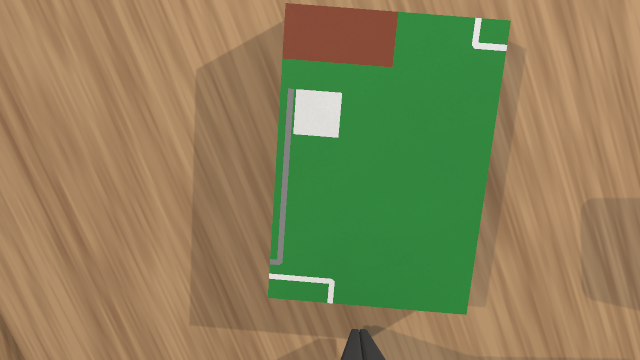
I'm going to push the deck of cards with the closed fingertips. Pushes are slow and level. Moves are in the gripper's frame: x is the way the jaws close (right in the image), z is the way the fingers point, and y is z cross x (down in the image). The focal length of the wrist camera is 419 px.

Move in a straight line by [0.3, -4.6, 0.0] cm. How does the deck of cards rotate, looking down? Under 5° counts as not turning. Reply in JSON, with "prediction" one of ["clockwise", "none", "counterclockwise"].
{"prediction": "none"}
